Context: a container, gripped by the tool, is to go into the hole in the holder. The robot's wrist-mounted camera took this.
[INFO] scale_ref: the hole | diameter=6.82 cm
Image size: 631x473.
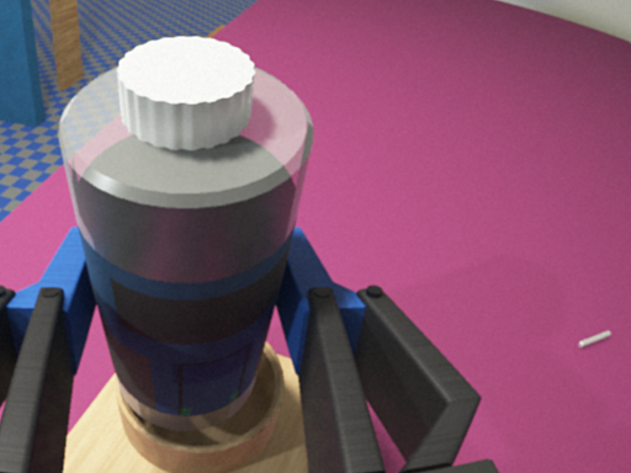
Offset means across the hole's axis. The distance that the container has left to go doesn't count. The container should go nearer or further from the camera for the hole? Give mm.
Nearer, 1.4 mm.
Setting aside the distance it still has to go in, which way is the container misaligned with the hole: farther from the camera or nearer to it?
Farther
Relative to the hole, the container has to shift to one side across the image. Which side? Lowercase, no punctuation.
right
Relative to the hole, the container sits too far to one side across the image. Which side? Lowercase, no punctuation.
left
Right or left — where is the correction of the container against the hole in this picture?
Right
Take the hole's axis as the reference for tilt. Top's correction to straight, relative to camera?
9° away from the camera.
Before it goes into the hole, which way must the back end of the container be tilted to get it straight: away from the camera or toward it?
The back end must be tilted 9° away from the camera.
